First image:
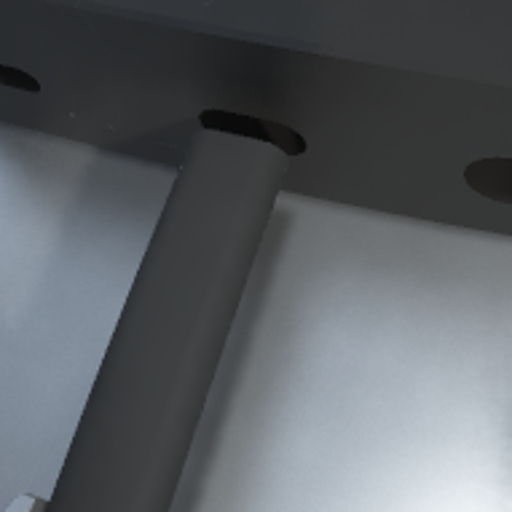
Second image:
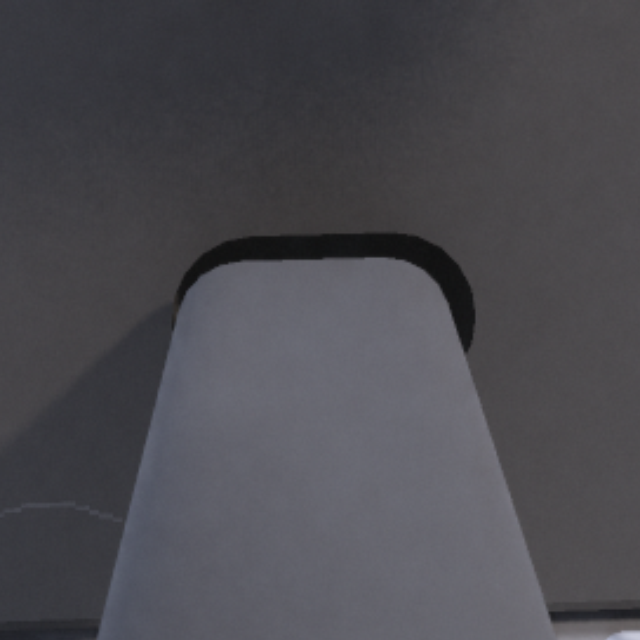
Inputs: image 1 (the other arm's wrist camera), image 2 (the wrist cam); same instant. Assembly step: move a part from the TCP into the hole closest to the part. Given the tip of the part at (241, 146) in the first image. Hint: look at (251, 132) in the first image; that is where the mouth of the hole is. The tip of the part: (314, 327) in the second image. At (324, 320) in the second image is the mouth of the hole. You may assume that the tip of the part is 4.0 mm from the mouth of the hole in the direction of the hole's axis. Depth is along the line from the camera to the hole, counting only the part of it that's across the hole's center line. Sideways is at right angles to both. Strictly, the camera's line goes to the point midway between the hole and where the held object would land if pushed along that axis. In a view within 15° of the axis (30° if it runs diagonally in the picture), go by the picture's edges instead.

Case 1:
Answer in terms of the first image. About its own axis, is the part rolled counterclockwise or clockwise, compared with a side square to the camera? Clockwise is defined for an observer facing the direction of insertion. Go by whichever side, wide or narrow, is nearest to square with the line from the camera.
counterclockwise
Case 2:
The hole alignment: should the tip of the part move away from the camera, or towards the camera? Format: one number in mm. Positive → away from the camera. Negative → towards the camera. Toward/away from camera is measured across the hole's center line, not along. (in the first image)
0.1
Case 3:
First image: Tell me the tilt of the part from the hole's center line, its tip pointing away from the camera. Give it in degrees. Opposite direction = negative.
0
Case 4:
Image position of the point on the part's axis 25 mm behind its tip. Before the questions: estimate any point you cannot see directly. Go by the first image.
(202, 249)
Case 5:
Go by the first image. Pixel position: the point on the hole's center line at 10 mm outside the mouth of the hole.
(236, 171)
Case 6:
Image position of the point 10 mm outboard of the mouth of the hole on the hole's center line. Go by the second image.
(325, 350)
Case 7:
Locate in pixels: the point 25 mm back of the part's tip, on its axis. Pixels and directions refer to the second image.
(317, 411)
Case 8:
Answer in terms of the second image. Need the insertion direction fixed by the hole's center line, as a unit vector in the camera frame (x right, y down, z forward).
[-0.04, -0.41, 0.91]
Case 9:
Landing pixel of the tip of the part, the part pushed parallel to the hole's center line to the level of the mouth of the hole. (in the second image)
(313, 315)
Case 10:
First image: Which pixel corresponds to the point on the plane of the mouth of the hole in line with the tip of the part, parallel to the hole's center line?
(248, 130)
